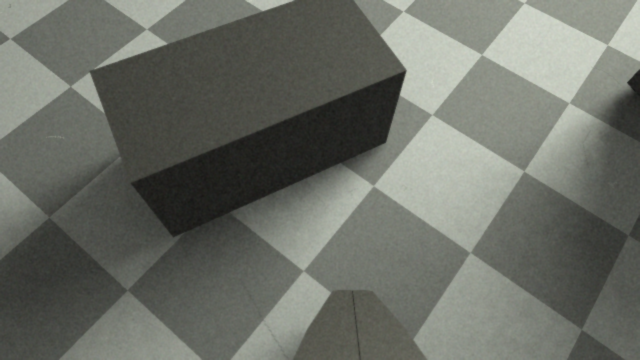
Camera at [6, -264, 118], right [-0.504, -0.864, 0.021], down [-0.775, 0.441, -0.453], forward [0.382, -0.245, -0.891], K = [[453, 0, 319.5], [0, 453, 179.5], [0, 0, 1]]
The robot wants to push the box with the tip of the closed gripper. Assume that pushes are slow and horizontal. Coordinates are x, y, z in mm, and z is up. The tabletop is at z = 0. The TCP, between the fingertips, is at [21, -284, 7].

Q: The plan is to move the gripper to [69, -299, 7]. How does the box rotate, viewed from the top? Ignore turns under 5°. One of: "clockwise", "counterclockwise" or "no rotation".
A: counterclockwise
